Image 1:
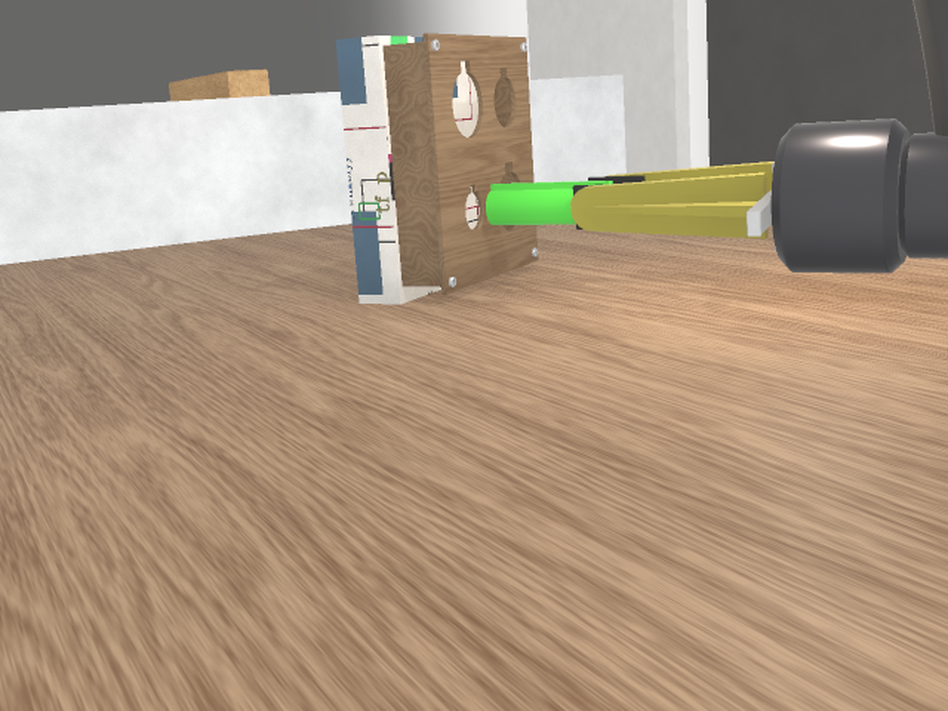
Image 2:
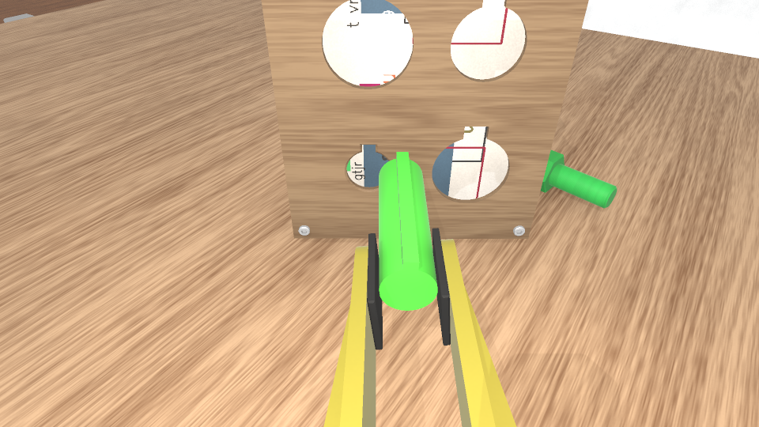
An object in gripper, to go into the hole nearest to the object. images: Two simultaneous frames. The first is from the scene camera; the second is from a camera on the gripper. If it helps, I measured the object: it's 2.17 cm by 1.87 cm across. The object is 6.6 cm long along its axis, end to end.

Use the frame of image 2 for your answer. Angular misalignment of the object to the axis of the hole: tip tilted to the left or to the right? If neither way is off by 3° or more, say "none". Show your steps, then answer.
Tip at [400, 177]
50 mm back along its center line: [406, 256]
If it were straight, that would be at [406, 256]
The difference has a component of 0.0 px to the left
At about 2.91 px/mm, that's 0.0 / 2.91 = 0.0 mm
Its tail end leans asin(0.0 / 50) = 0° that way
Answer: none
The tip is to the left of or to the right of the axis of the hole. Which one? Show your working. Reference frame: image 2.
Tip at [400, 177], hole at [369, 171]
Gap along the axis ≈ 4.3 mm
Pushed straight in, it lands at [400, 171]
Its miss has a component of 31.3 px to the right
Scale that way ≈ 2.31 px/mm
Offset = 31.3 / 2.31 = 13.5 mm
Answer: right
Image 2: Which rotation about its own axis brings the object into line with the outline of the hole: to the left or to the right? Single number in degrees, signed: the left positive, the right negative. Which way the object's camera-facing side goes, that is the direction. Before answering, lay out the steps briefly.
Across its tip, its midline runs from [378, 176] to [422, 177]
Matched to the hole, that would run from [378, 177] to [422, 177]
So it's rolled about 2° to the right
Answer: 2
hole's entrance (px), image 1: [475, 210]
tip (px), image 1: [493, 207]
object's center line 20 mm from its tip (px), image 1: [528, 206]
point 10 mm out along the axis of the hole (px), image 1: [492, 210]
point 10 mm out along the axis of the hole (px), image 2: [368, 184]
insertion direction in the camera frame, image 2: [0.00, -0.61, 0.79]
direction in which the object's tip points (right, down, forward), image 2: [0.00, -0.61, 0.79]
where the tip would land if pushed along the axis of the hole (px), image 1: [486, 207]
